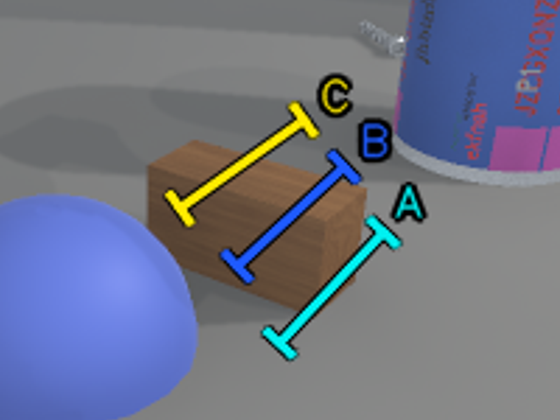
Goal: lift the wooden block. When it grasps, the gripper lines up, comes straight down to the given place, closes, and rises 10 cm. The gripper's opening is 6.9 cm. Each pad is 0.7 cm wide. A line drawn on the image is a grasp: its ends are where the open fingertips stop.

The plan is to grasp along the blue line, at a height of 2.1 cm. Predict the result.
It's held firmly, and lifts cleanly.
